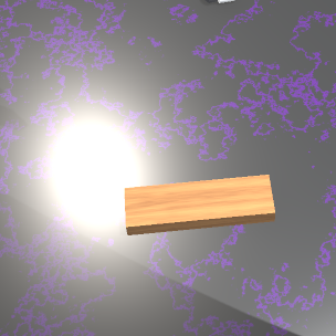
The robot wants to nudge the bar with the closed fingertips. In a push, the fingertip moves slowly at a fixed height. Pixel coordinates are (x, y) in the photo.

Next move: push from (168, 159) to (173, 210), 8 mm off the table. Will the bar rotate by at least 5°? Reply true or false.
true
